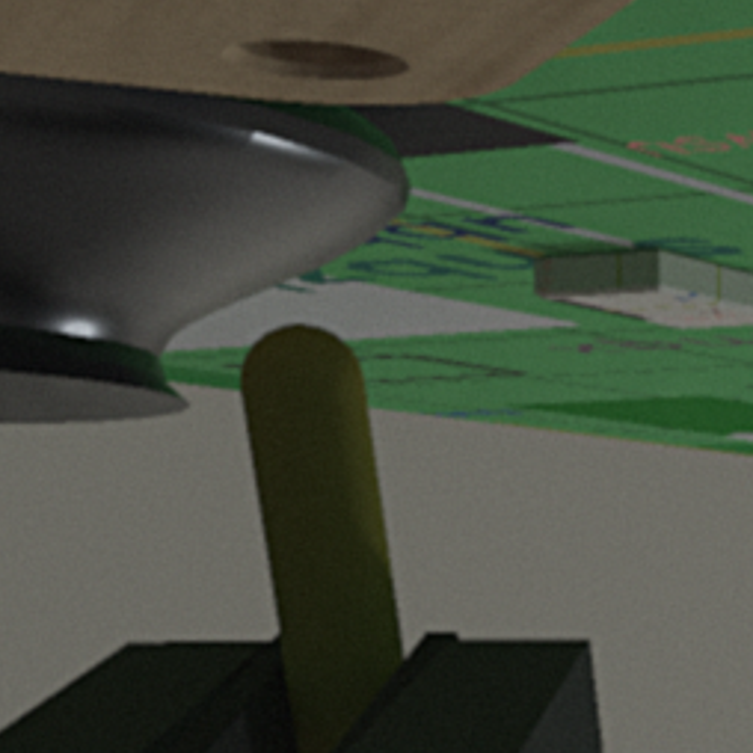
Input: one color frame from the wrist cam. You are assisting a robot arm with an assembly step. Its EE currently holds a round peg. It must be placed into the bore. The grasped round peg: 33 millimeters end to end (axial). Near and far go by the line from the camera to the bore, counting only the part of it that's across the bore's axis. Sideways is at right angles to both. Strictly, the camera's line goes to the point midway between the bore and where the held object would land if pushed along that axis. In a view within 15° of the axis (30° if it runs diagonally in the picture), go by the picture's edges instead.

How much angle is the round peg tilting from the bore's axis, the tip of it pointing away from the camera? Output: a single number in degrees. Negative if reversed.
-15

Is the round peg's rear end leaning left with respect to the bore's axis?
No

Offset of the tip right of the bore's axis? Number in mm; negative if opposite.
-1.0
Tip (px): [293, 325]
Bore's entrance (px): [316, 60]
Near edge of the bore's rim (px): [317, 43]
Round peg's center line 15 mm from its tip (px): [343, 650]
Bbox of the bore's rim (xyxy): [234, 43, 396, 77]
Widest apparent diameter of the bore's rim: 162 px
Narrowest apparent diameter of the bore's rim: 33 px
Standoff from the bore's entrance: 11.7 mm
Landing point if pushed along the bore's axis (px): [291, 60]
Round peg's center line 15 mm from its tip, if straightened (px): [295, 664]
